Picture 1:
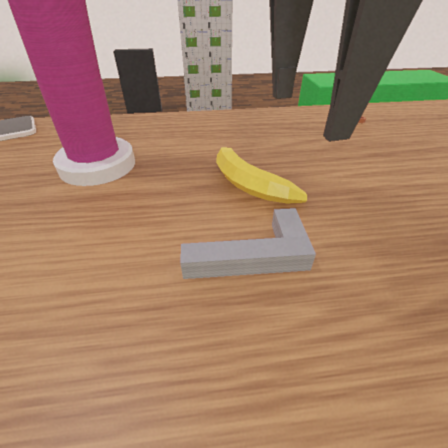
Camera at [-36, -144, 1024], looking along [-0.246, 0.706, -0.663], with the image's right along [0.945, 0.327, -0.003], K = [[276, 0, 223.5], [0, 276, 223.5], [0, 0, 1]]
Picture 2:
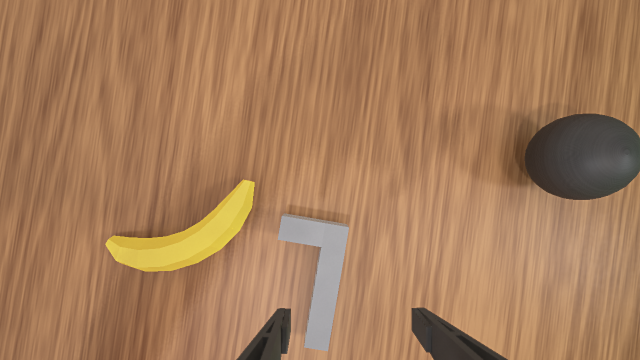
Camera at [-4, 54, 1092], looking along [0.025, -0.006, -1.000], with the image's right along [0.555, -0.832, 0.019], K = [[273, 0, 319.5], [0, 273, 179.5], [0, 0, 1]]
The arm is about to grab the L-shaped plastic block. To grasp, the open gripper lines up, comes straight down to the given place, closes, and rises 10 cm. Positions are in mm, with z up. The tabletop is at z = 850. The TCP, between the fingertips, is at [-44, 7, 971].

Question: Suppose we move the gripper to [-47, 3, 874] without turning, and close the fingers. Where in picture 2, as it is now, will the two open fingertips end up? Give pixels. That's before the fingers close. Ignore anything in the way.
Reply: [303, 265] and [370, 265]

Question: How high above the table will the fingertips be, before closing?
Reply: 24 mm

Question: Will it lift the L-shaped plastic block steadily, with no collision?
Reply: No.
